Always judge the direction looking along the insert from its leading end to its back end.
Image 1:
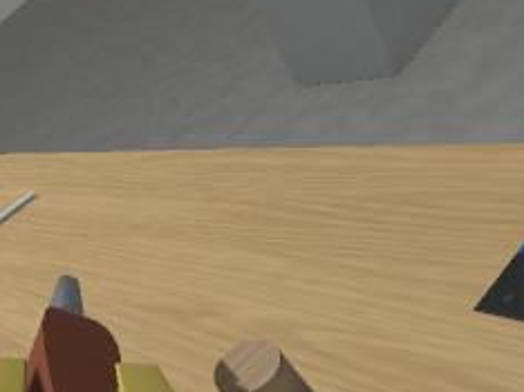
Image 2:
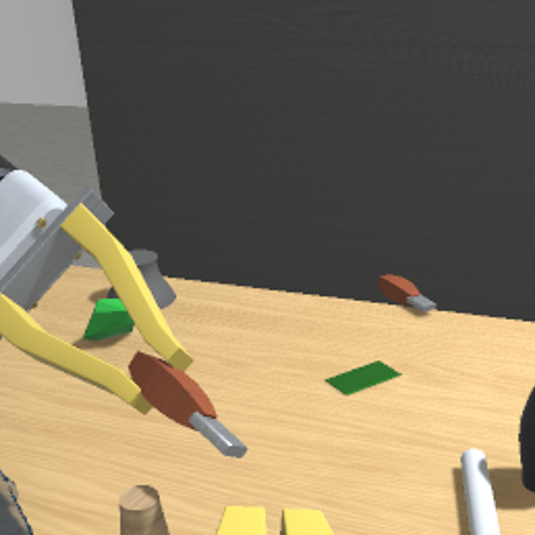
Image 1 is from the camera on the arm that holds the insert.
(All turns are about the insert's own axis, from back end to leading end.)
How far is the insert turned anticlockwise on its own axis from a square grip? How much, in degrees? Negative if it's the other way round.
+15
